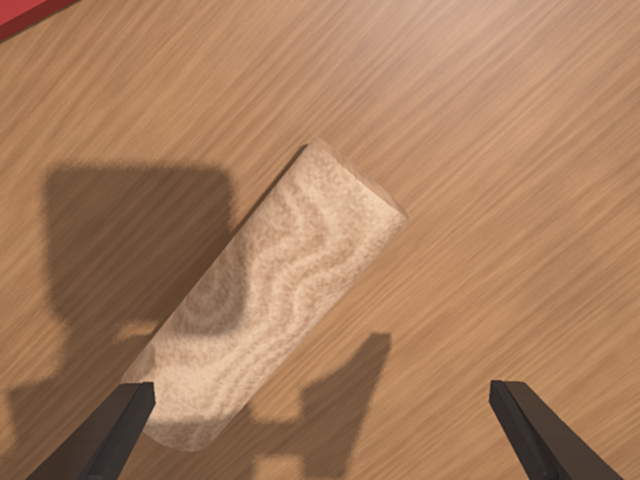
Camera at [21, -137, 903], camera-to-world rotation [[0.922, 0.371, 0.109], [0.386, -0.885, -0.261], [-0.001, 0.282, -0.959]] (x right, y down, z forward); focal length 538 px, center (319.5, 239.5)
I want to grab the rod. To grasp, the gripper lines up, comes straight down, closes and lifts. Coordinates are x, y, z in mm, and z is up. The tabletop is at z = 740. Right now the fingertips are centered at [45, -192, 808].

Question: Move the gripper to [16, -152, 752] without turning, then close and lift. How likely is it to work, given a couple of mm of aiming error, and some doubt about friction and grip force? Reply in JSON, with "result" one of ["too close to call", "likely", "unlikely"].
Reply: {"result": "unlikely"}

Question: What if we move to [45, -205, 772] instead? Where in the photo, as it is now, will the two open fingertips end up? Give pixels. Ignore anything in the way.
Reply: [180, 356] and [427, 355]

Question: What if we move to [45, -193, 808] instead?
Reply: [154, 395] and [487, 393]
